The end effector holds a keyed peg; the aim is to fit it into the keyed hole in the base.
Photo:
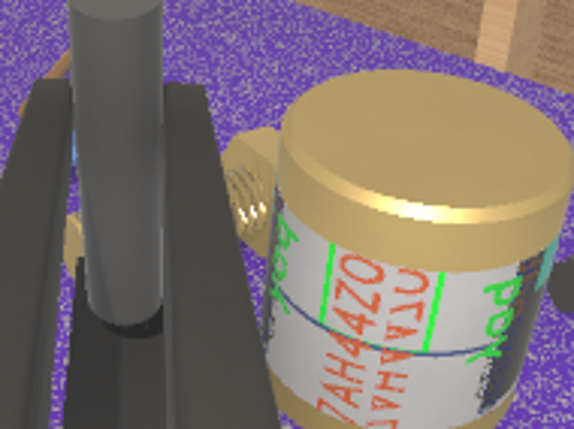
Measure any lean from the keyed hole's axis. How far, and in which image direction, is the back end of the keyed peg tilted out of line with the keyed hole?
2° to the left
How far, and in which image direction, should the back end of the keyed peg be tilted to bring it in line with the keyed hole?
2° to the right
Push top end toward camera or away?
away
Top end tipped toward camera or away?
toward
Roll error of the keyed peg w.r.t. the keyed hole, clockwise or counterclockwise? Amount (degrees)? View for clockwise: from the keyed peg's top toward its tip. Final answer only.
0°
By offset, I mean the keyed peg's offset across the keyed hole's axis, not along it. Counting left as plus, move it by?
-2.3 mm
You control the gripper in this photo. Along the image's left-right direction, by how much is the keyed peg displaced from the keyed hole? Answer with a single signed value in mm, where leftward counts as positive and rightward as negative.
+2.3 mm
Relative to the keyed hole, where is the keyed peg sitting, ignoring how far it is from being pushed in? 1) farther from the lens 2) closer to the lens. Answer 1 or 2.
2
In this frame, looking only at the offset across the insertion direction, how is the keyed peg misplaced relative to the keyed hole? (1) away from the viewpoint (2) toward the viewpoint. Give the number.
2
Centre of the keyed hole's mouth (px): (136, 315)
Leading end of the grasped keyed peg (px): (124, 295)
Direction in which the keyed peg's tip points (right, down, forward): [-0.05, 0.82, 0.57]
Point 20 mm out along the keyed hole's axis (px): (138, 234)
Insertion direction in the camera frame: [-0.07, 0.92, 0.38]
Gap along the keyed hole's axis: 9.0 mm
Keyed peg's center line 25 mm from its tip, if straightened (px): (126, 187)
